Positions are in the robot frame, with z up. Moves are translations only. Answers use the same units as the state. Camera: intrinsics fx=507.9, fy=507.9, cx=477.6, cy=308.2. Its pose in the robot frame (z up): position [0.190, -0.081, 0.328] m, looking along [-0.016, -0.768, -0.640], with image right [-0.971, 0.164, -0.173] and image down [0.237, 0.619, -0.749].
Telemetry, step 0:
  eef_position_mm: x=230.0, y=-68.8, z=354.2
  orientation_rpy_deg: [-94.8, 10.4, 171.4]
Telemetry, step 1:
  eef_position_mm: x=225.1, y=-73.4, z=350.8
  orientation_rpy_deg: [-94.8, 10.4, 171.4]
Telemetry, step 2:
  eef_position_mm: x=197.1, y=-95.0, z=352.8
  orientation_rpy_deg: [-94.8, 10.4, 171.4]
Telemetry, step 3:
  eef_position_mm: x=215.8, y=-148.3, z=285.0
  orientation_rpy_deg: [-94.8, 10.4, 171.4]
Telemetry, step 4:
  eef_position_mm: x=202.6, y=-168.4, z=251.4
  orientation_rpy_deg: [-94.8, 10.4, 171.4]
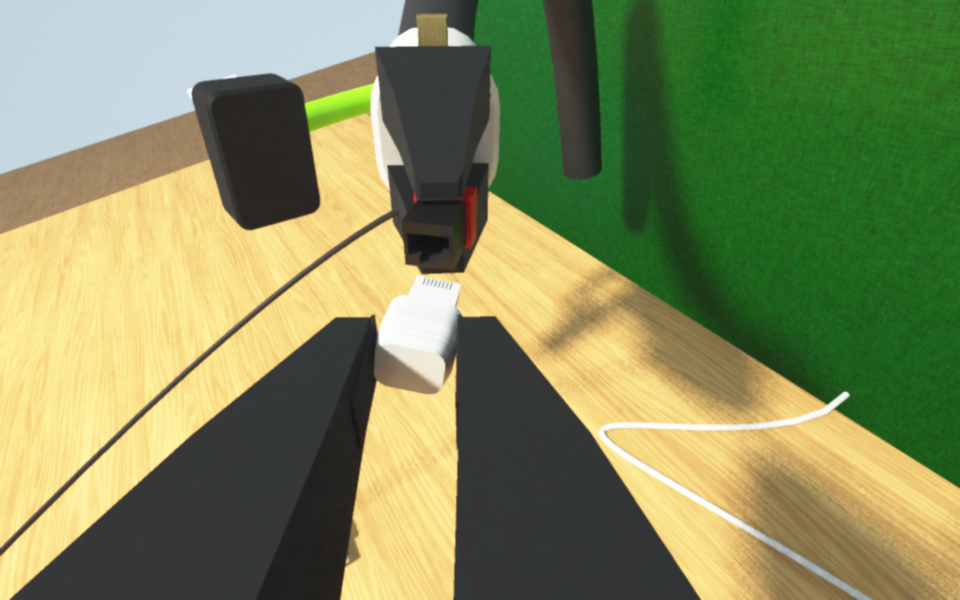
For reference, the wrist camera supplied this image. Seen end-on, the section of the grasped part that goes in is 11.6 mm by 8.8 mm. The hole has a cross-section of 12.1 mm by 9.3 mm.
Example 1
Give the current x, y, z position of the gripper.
x=202.6, y=-168.4, z=251.4

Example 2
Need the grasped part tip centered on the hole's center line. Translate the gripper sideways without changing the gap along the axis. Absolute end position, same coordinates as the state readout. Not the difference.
x=207.0, y=-170.9, z=258.0

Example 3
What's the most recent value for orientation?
[-94.8, 10.4, 171.4]

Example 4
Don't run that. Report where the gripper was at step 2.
x=197.1, y=-95.0, z=352.8

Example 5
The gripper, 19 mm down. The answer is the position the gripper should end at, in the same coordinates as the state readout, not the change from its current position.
x=202.6, y=-168.4, z=232.4
